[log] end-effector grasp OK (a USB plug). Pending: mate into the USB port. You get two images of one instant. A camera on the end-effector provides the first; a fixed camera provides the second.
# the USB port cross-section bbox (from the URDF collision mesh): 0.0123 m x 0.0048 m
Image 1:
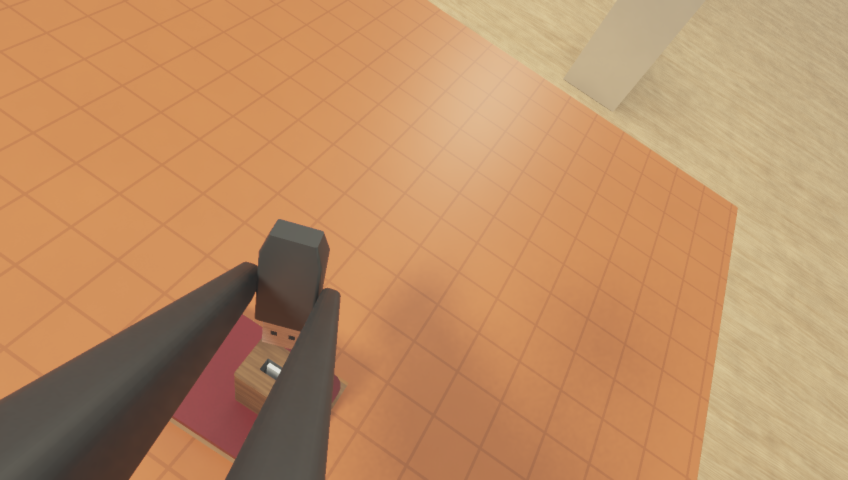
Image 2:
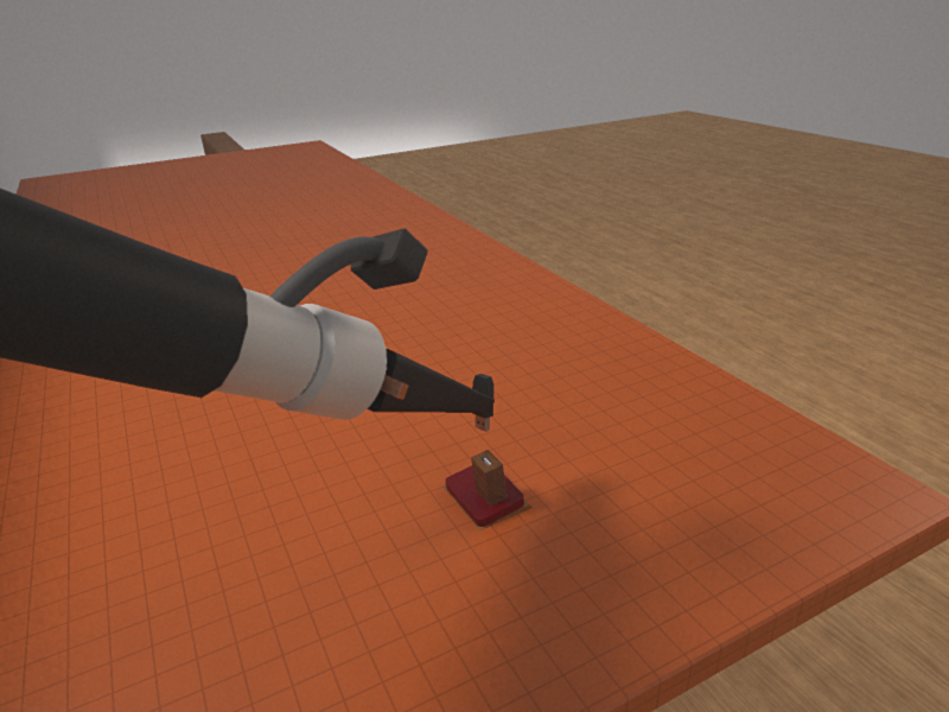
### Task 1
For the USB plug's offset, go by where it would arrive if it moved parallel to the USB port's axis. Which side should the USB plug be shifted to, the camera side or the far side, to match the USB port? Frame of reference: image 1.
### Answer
The camera side, 1.1 mm.
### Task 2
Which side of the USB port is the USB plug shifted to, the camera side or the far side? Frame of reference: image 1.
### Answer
The far side, 1.1 mm.
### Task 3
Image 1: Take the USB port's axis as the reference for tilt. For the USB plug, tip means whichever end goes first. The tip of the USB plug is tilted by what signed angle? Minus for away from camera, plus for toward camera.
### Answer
+17.8°
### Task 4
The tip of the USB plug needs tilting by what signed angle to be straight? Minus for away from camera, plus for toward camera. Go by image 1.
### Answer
-17.8°
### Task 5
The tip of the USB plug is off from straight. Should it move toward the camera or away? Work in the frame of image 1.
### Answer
away
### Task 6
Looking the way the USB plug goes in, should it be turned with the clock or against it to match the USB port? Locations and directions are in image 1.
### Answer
With it
